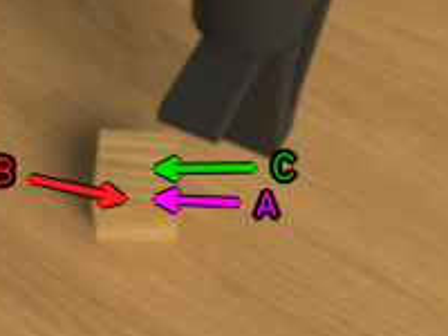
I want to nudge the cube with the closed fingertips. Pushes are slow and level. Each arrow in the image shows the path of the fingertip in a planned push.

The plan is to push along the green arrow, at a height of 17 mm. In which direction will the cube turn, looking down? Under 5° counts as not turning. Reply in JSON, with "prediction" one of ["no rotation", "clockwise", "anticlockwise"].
{"prediction": "anticlockwise"}
